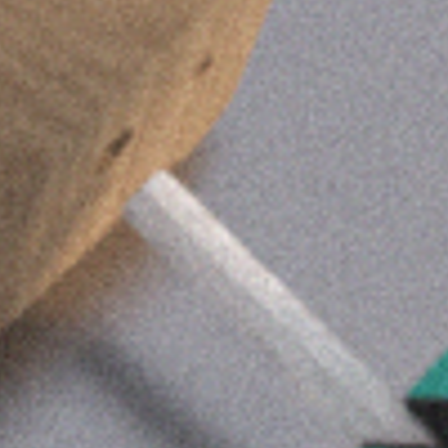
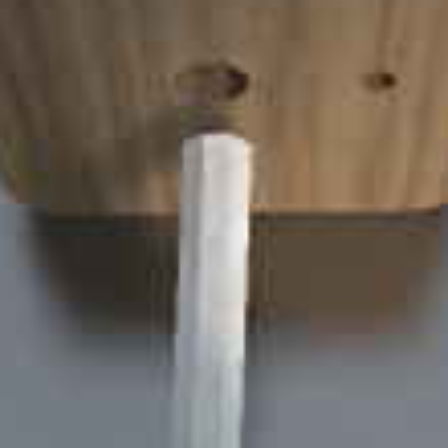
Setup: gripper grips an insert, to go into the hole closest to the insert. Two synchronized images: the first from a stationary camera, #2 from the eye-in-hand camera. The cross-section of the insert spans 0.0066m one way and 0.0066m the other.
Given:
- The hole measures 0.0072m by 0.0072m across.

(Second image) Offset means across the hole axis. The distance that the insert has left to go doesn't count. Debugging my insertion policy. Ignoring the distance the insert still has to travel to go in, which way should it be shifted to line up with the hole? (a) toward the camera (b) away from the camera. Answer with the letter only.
a
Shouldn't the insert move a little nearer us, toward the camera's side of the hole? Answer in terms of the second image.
Yes
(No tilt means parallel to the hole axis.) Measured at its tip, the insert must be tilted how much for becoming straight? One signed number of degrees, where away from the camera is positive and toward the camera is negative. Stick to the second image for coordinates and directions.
+4°
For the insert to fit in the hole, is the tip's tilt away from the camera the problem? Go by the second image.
No
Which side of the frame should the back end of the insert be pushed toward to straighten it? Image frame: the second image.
Right
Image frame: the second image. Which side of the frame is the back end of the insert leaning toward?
Left
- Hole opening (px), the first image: (112, 153)
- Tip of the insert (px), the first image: (141, 191)
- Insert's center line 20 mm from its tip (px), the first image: (263, 311)
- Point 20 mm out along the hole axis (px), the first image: (242, 264)
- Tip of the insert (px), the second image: (217, 147)
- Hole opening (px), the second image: (211, 83)
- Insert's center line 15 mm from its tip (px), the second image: (211, 290)
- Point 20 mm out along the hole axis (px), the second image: (211, 272)
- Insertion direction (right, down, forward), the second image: [-0.01, -0.97, 0.23]
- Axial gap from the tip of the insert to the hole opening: 5.0 mm
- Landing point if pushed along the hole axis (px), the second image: (217, 102)
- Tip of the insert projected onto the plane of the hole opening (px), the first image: (110, 164)
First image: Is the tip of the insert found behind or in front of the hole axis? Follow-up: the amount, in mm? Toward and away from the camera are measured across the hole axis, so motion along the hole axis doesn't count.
3.4 mm behind
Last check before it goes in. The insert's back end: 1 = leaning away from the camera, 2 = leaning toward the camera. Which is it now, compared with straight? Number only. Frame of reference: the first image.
1
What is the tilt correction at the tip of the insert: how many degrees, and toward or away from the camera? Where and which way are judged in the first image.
3° away from the camera
